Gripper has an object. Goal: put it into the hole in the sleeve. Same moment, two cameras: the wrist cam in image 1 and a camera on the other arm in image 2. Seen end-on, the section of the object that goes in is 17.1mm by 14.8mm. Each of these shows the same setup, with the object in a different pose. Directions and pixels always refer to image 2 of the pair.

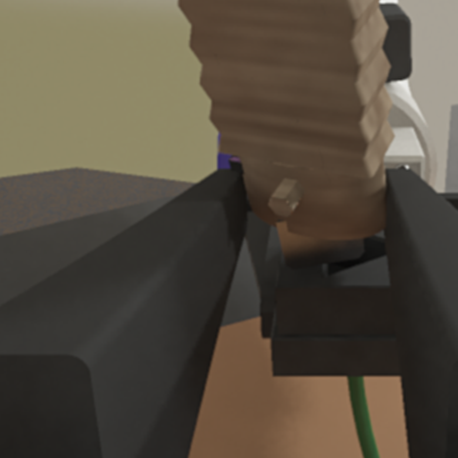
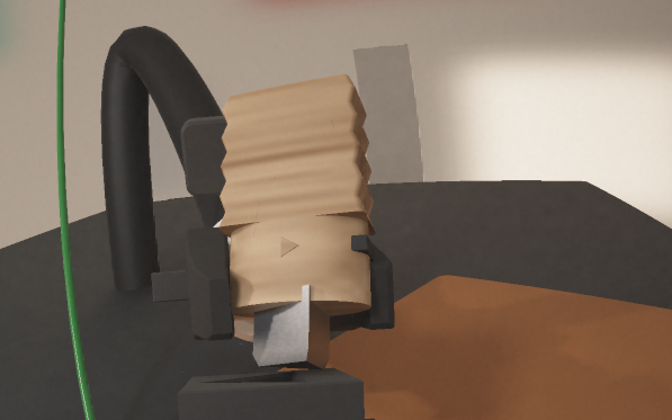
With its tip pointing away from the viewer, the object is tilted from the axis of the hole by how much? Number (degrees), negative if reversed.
-11
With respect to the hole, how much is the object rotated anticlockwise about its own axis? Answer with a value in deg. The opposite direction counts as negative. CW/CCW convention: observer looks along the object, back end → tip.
-23
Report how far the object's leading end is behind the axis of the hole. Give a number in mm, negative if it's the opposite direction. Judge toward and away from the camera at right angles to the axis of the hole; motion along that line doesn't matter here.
4.4
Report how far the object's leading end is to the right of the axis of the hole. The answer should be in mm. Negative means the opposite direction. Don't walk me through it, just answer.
6.2
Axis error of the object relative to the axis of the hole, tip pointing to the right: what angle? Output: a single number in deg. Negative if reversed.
-5
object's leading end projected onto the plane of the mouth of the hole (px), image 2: (296, 374)

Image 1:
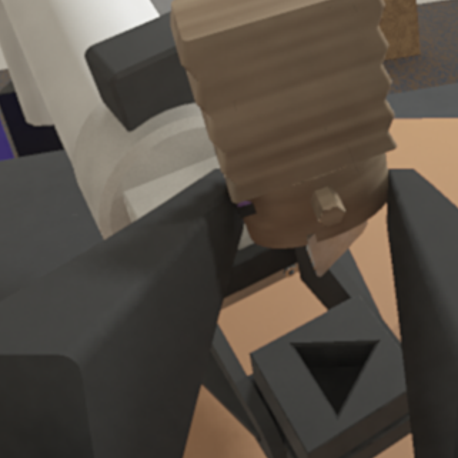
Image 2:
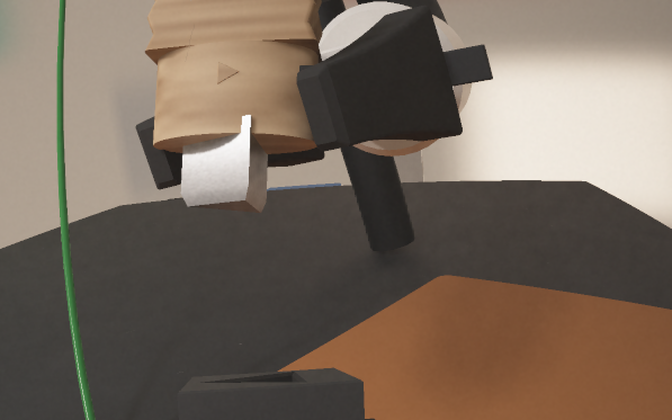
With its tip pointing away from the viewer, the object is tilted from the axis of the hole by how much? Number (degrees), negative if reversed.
3
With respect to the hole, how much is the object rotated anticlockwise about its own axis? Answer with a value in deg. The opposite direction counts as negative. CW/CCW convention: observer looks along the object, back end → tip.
-13
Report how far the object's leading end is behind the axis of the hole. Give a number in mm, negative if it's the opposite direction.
-10.9
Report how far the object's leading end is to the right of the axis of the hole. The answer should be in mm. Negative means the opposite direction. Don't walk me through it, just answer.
-4.4
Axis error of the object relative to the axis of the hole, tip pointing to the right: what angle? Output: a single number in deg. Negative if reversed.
-7
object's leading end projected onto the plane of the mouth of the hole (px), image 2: (244, 385)
